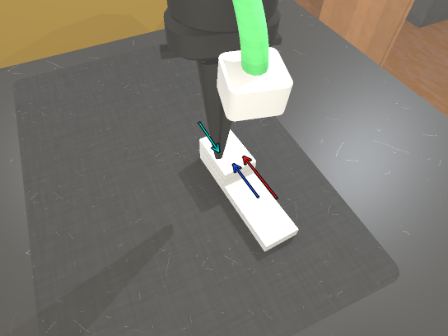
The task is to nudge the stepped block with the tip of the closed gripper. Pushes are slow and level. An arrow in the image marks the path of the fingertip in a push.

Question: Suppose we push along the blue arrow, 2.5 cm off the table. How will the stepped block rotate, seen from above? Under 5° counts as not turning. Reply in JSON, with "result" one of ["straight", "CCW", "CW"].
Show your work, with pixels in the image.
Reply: The push goes from (258, 196) to (233, 164).
In the image, it goes mostly up.
The center of mass is at (236, 174). Projected to the push's height, it's at (237, 169).
The push's line passes through the center of mass.
Pushing up, through the center of mass, slides it with almost no turn.
Answer: {"result": "straight"}
